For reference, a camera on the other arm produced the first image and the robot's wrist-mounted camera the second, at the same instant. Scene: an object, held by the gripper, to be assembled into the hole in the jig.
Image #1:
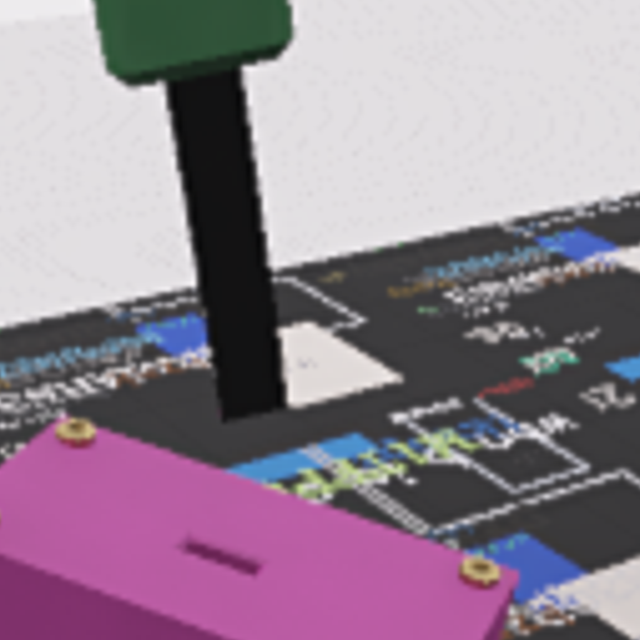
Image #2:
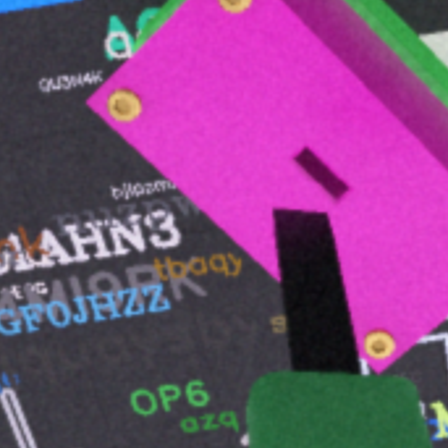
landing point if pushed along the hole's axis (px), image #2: [315, 164]

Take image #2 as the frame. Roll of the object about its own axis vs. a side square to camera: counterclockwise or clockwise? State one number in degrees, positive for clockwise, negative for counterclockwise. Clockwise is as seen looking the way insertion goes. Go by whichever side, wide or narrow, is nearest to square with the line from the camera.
18

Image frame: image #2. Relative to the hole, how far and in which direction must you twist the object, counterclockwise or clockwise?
Twist it 34° clockwise.
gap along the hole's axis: 25.0 mm
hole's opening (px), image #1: [222, 554]

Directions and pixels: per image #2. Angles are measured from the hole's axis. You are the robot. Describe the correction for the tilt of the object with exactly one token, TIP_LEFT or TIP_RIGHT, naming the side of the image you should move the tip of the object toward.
TIP_RIGHT

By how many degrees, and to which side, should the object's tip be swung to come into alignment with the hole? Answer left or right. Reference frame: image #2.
15 degrees, right
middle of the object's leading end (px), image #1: [255, 414]
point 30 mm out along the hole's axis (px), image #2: [302, 234]

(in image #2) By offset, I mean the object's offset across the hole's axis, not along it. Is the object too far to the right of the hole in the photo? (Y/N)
N

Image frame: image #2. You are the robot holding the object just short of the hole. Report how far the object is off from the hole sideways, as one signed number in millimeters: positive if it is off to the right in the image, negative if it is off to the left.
-1.7 mm
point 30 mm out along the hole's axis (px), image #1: [247, 375]
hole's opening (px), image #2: [321, 175]
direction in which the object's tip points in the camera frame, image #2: [-0.19, -0.55, 0.81]

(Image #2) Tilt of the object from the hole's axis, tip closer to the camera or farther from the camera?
closer

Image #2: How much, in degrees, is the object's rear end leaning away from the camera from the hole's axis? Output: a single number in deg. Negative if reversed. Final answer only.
9

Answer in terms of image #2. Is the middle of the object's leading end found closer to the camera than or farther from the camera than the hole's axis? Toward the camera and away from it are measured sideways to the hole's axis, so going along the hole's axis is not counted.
closer

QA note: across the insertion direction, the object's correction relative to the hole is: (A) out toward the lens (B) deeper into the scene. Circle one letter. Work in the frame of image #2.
B
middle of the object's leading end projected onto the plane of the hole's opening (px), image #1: [233, 561]
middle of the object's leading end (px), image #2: [300, 211]
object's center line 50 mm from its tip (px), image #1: [195, 30]

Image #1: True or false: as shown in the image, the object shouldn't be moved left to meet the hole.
False

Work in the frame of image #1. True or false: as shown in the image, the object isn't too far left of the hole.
True

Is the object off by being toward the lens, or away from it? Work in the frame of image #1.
Toward the lens, 1.5 mm.

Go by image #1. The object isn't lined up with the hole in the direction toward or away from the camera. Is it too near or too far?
Too near
